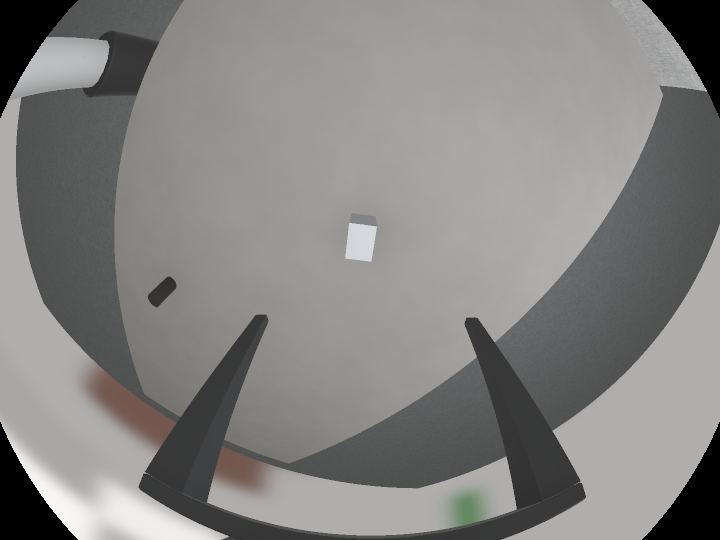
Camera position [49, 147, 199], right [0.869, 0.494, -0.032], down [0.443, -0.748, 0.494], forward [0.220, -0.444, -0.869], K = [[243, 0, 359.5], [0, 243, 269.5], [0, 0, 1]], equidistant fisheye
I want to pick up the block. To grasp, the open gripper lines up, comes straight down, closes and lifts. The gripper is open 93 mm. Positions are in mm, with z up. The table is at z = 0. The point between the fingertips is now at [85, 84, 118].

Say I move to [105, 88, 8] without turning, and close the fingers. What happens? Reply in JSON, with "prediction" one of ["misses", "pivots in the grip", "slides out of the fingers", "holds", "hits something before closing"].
{"prediction": "holds"}

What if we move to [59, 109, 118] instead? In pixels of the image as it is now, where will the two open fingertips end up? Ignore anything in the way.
[230, 252] and [460, 254]

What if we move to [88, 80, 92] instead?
[285, 294] and [449, 296]

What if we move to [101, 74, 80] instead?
[307, 299] and [453, 300]

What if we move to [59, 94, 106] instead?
[235, 265] and [429, 267]

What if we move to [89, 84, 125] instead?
[271, 331] and [475, 333]

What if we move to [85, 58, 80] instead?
[276, 305] and [419, 308]

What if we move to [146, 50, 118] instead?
[348, 392] and [488, 385]

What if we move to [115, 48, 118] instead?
[298, 376] and [455, 377]
